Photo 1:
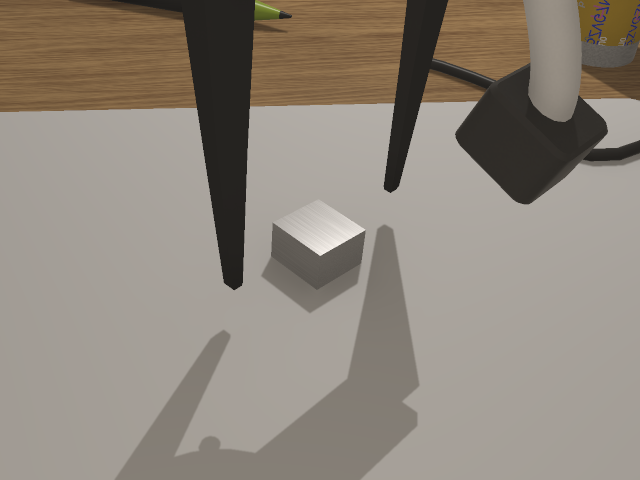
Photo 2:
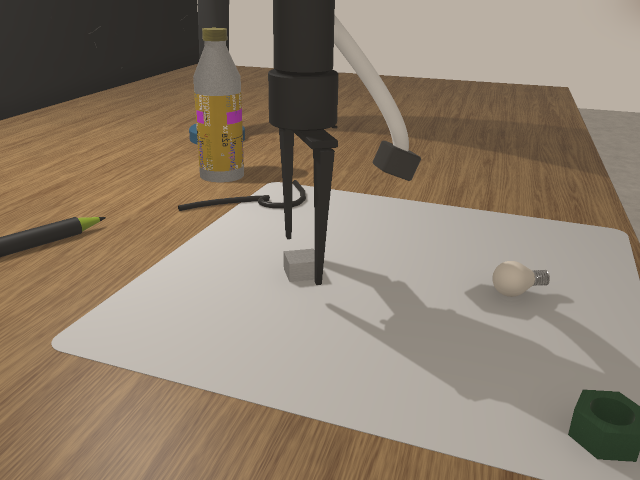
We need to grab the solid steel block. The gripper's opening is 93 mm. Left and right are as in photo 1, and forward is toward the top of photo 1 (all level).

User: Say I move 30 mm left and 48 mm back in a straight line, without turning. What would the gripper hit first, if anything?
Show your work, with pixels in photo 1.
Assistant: Path of the gripper's tip: [319, 233] to [239, 306]
Height above the table: 15 mm to 15 mm
After 34 mm, a finger hits the solid steel block at [346, 218].
Answer: The solid steel block
